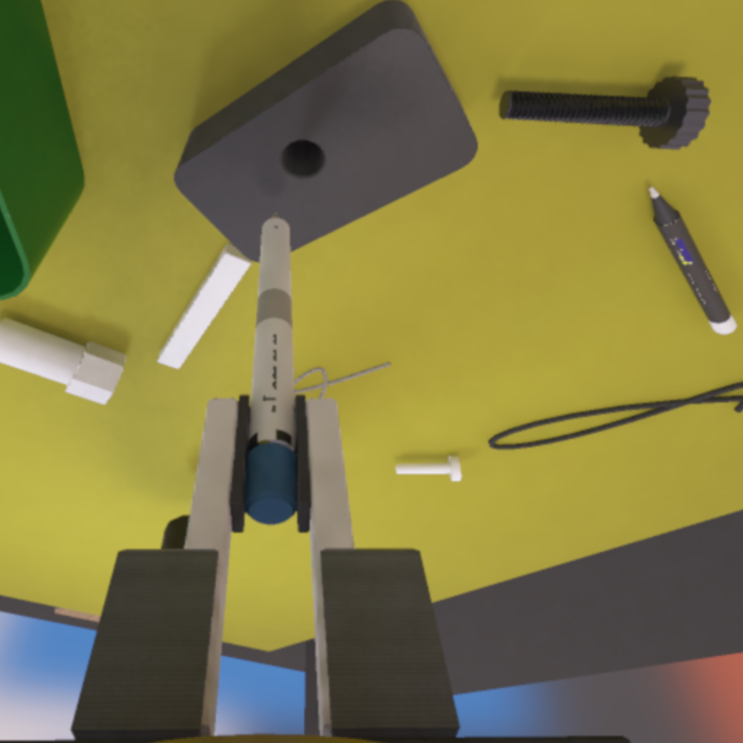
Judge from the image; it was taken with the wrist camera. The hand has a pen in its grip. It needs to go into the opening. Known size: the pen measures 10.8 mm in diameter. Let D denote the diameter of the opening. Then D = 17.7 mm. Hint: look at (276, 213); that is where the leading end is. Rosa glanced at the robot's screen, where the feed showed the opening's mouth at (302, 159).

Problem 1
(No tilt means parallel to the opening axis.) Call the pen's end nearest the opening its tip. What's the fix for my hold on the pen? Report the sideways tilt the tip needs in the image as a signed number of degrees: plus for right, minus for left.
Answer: 2.7°

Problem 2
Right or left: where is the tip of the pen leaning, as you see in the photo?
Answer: left

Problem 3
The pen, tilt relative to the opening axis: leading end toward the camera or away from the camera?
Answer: away

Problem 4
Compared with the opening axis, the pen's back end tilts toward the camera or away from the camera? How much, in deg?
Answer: toward, 11.0°

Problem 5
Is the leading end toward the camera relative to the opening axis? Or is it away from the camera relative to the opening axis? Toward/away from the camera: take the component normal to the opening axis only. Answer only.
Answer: away

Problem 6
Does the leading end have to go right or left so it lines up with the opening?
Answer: right

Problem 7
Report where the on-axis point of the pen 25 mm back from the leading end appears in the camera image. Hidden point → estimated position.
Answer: (275, 244)

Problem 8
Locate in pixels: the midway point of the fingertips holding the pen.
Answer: (272, 408)

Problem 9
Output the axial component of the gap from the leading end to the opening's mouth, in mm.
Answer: 14 mm

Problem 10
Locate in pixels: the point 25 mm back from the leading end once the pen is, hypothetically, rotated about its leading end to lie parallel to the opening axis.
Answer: (271, 254)

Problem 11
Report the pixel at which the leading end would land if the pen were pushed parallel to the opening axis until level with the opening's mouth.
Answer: (278, 193)
